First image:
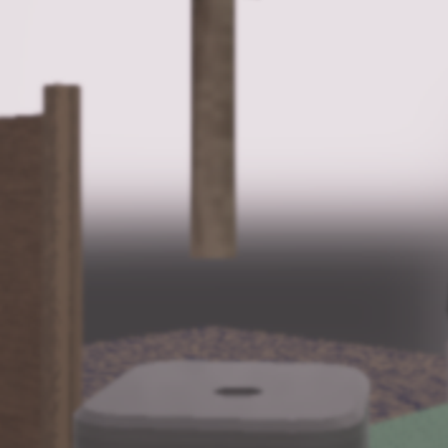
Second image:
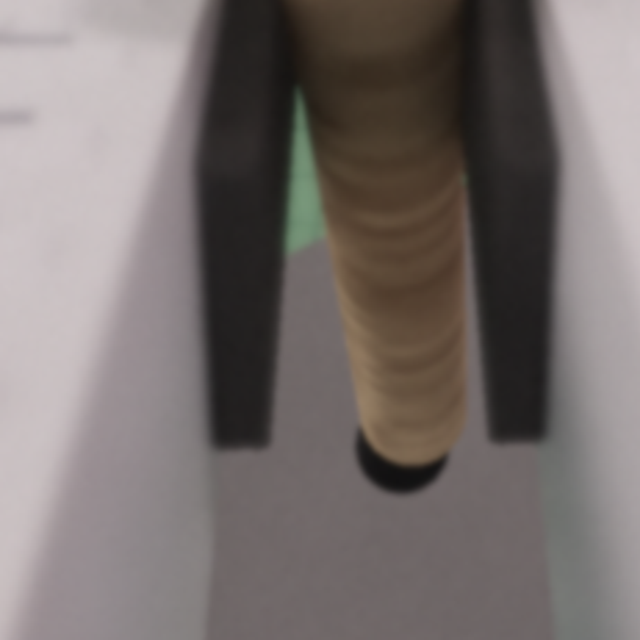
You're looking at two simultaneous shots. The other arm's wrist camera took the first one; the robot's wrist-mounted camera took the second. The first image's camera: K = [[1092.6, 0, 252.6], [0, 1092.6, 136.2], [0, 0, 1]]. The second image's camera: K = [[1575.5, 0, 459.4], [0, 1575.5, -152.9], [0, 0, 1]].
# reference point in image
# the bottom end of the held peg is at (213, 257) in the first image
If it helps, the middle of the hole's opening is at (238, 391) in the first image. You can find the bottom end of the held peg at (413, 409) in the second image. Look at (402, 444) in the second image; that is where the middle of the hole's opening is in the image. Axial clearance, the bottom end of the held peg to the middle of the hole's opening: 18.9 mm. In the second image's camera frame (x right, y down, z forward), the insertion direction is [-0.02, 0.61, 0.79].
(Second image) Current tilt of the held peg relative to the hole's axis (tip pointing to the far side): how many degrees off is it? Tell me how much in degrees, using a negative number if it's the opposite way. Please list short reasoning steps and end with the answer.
If it were straight, the held peg would be seen about 18° from end-on
It's seen about 17° from end-on
Its top leans 18 - 17 = 1° to the near side, so its tip points to the far side
So: 1

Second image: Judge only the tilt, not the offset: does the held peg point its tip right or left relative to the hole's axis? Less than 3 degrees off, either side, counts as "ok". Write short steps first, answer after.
Tip at (413, 409)
30 mm back along its center line: (394, 210)
If it were straight, that would be at (410, 199)
The difference has a component of 16.5 px left
At about 21.16 px/mm, that's 16.5 / 21.16 = 0.8 mm
Its top leans asin(0.8 / 30) = 2° that way, so its tip points right
So: ok
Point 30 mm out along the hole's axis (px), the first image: (237, 179)
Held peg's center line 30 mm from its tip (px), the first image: (213, 49)
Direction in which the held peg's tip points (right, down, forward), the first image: [0.00, 1.00, -0.07]
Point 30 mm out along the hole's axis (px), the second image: (397, 283)
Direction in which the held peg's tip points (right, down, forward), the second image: [0.01, 0.60, 0.80]
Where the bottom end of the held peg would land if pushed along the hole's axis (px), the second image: (415, 496)
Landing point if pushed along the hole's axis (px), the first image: (213, 389)
